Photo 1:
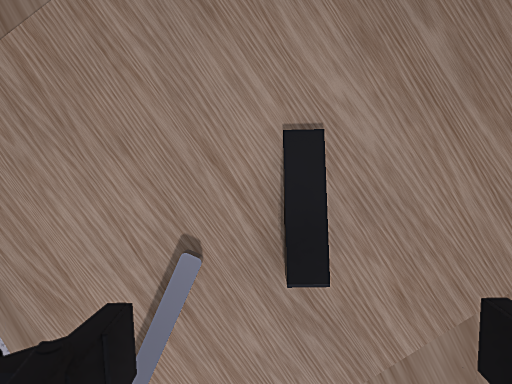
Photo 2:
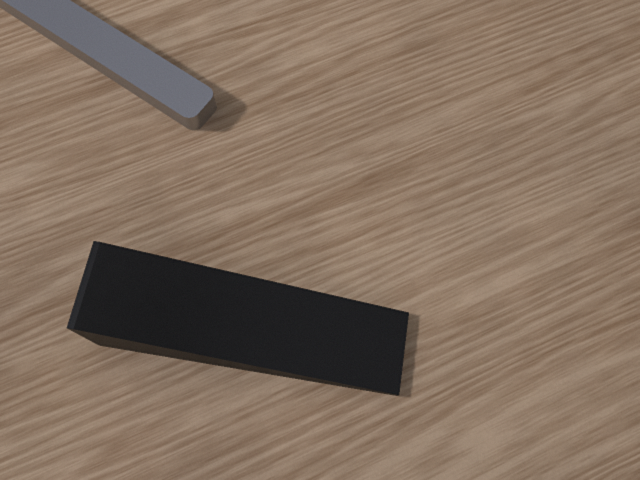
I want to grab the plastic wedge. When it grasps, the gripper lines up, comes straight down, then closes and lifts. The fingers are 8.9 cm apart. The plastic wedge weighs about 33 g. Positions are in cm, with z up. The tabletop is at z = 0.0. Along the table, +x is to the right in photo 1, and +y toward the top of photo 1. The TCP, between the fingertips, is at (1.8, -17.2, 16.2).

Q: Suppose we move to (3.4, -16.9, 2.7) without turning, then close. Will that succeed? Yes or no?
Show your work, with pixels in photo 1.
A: Open fingertips: (233, 224) and (384, 221)
Their height above the table: 2.7 cm
Way in: clear.
Between the pads: nothing. They close 0.8 cm short of it.
Answer: No

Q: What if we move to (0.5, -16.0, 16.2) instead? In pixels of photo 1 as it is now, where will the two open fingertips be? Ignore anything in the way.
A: (84, 296) and (430, 291)

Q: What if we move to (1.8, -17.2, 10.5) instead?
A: (179, 269) and (402, 266)

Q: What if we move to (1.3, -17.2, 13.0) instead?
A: (151, 292) and (414, 288)
